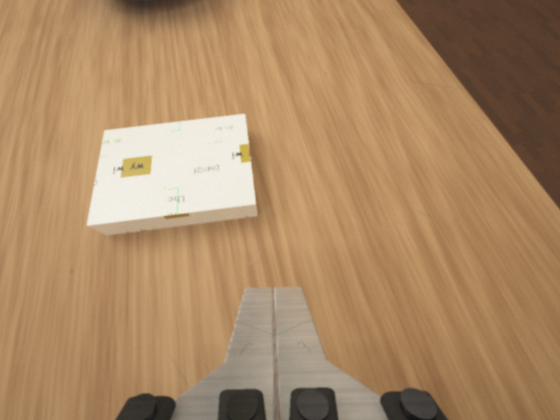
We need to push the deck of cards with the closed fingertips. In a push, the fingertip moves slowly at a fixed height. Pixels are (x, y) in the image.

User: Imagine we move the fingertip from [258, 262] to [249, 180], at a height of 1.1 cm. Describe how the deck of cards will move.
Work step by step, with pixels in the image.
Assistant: In the image, it goes mostly up.
The center of mass is at [178, 172].
The push's line passes right of the center of mass.
Pushing up, right of the center of mass, turns it counterclockwise.
Answer: It slides, and turns counterclockwise by about 20° (seen from above).
